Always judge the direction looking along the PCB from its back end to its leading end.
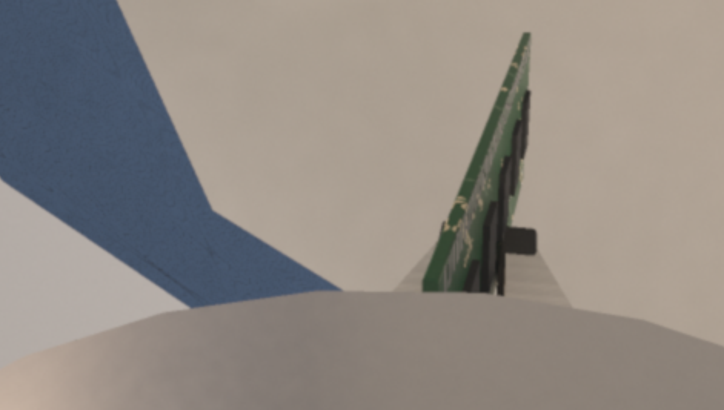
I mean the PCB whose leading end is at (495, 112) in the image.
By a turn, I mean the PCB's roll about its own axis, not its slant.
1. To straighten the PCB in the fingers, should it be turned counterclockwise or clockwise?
clockwise
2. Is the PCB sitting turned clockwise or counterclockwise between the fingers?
counterclockwise
